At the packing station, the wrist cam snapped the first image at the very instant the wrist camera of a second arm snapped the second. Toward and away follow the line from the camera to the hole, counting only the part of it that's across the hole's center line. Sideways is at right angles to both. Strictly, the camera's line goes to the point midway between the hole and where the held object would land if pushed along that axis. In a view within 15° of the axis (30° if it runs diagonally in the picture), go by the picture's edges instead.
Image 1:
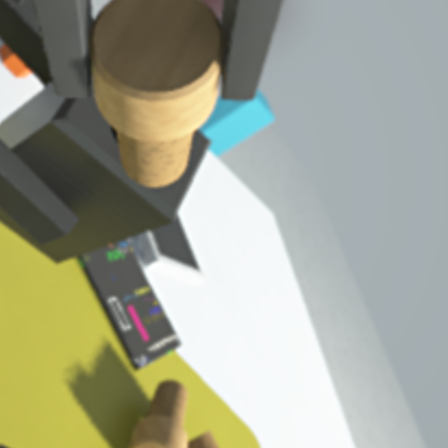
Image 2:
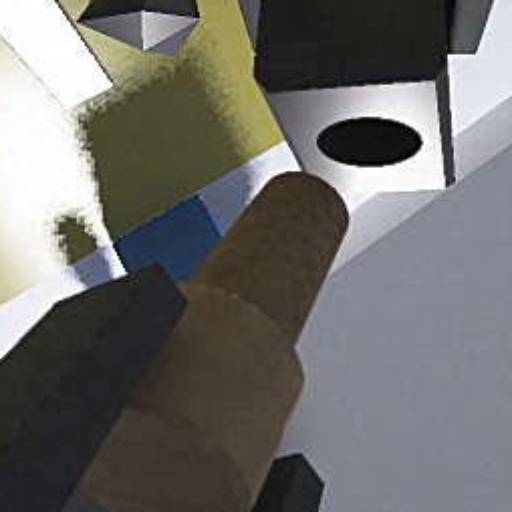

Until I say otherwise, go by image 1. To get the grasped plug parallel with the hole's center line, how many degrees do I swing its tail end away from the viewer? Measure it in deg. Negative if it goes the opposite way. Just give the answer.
27
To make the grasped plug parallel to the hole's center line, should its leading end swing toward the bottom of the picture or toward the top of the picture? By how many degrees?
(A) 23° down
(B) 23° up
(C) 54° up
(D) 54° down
B
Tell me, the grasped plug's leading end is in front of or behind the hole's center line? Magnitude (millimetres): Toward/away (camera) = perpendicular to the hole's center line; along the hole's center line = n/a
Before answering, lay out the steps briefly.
Image 1: leading end at (154, 155), hole at (139, 126)
Image 2: leading end at (304, 211), hole at (369, 143)
Let g be the gap along the axis, d the offset away from image 1's camera, and s the offset downward in image 1
s ≈ 7.6 mm
In image 1 it looks -0.4 mm out along the axis: 0.63 g + 0.77 d - 0.03 s = -0.4
In image 2 it looks -10.2 mm across the axis (right is positive): 0.94 d - 0.33 s = -10.2
Solving: g = 9.7 mm, d = -8.2 mm
Answer: In front, 8.2 mm
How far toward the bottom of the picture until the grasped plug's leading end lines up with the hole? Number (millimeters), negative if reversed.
-7.6
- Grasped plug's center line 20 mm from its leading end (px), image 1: (155, 113)
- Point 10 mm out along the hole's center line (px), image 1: (163, 112)
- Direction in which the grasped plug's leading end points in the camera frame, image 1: [0.00, 0.38, 0.92]
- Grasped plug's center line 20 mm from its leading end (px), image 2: (251, 297)
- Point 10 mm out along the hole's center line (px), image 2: (369, 202)
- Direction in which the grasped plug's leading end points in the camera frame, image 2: [0.27, -0.49, 0.83]
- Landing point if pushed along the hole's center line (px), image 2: (307, 156)
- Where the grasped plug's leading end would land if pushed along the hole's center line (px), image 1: (130, 167)
